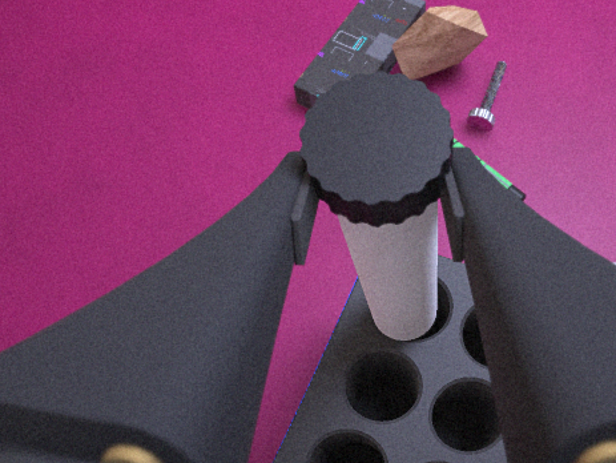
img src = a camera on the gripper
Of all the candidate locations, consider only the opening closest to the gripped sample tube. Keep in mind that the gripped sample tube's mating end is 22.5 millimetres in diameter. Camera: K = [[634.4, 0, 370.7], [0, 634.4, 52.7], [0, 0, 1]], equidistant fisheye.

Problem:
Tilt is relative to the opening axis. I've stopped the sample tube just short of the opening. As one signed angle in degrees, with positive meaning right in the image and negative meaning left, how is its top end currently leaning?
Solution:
-3°
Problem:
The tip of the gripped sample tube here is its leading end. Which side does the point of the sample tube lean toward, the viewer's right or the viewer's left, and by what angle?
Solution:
The viewer's right, 3°
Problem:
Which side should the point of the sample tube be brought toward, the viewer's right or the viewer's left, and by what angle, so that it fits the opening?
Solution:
The viewer's left, 3°
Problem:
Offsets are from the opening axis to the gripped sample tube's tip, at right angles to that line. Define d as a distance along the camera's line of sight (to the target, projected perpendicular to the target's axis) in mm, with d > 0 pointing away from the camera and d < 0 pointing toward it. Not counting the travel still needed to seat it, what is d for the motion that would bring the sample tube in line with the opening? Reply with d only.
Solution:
2.7
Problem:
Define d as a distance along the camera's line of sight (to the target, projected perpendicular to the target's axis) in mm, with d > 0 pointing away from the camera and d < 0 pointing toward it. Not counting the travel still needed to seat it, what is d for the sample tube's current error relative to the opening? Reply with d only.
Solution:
-2.7
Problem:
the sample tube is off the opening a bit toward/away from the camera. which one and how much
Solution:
toward, 2.7 mm
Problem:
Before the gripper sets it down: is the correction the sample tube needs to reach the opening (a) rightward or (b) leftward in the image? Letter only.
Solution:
a
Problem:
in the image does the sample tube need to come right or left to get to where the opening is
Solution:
right
